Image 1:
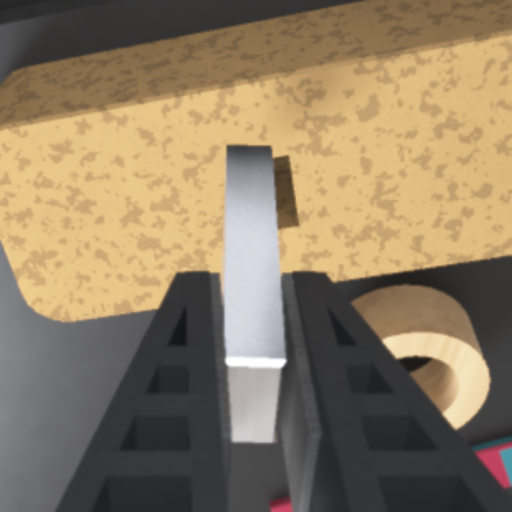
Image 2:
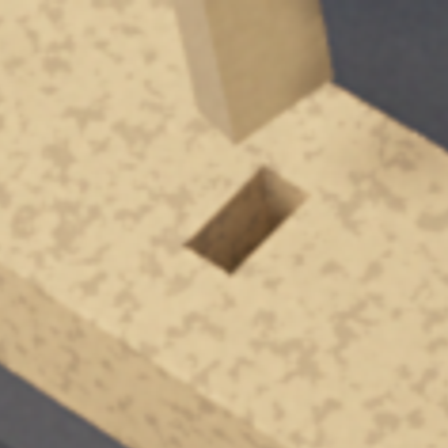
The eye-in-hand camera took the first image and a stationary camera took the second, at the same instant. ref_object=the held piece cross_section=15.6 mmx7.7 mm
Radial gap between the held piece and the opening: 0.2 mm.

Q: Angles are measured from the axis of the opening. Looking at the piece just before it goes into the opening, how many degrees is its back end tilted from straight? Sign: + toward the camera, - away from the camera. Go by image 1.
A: -2°

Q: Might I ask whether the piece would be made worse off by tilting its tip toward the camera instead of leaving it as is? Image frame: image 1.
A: Yes

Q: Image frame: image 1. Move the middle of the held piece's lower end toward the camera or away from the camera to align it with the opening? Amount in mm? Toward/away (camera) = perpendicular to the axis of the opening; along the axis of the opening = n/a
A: Away, 9.9 mm

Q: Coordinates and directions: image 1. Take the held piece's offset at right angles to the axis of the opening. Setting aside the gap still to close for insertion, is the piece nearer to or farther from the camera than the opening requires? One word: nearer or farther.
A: nearer

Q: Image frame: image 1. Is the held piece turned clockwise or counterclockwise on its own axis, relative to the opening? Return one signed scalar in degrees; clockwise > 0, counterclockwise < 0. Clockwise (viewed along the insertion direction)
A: 12

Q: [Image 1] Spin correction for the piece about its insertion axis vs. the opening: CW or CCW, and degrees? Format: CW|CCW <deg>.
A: CCW 12

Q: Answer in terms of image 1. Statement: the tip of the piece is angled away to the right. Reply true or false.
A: true

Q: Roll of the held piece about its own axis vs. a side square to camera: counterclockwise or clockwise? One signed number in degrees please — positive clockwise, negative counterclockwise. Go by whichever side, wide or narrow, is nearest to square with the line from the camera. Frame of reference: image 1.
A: 4

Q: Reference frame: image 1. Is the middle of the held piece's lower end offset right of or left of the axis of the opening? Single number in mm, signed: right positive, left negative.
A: -4.6

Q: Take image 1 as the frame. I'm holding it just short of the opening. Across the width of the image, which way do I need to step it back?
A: To the right.

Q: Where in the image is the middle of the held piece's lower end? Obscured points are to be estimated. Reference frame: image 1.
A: (246, 182)

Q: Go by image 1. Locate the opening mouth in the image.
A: (273, 195)

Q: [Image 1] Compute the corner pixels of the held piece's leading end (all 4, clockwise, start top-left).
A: (229, 145), (268, 146), (262, 216), (226, 215)

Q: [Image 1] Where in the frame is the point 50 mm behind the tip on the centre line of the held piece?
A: (251, 387)

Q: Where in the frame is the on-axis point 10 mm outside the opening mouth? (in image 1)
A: (277, 224)

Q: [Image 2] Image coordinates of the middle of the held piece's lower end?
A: (266, 98)

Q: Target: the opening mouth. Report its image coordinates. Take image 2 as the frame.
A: (247, 220)

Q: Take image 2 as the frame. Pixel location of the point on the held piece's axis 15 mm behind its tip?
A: (249, 15)

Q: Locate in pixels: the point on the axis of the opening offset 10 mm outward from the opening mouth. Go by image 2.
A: (239, 168)

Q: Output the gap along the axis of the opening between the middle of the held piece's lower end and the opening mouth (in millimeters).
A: 10.7 mm

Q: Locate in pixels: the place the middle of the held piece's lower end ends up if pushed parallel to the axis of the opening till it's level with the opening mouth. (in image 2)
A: (273, 154)

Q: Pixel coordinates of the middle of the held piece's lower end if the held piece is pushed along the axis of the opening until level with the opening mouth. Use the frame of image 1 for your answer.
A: (244, 152)
